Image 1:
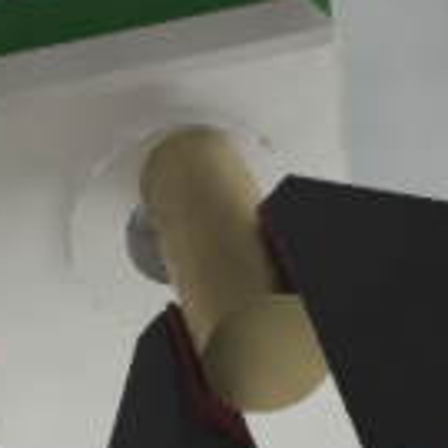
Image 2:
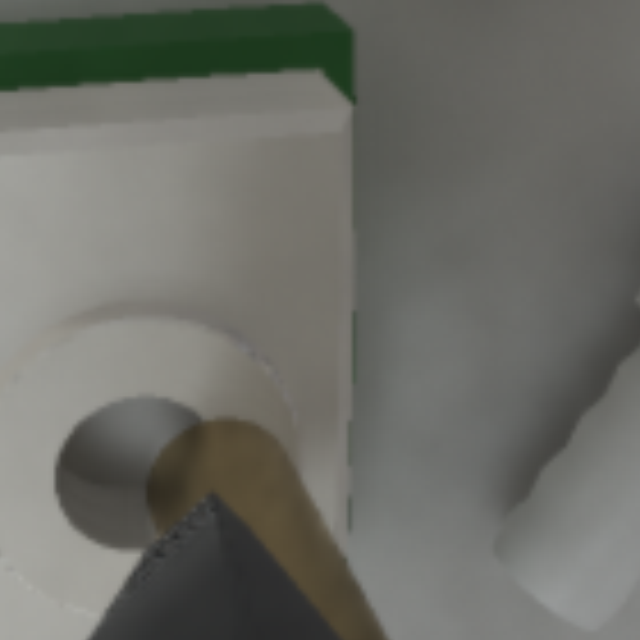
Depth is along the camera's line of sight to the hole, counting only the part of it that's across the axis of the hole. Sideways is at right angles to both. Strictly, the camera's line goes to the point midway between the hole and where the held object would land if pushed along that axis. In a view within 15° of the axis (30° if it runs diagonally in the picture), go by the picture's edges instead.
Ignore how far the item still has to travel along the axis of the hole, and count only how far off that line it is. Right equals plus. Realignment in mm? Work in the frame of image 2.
-6.1 mm
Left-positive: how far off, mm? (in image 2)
-6.1 mm
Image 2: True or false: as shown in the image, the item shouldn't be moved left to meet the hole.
False
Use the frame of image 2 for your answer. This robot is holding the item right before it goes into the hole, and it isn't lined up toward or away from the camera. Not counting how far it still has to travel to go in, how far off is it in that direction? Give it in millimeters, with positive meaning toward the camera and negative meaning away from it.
-3.4 mm
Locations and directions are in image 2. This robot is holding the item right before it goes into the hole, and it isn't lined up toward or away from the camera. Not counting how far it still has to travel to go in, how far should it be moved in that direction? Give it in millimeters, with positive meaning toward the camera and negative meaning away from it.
+3.4 mm
